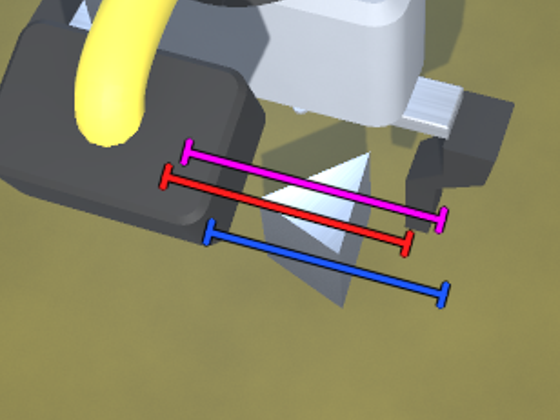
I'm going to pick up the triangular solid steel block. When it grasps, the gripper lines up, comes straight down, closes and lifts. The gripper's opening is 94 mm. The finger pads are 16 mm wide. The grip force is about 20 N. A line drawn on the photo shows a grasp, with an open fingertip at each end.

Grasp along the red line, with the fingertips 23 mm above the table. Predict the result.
It's held firmly, and lifts cleanly.
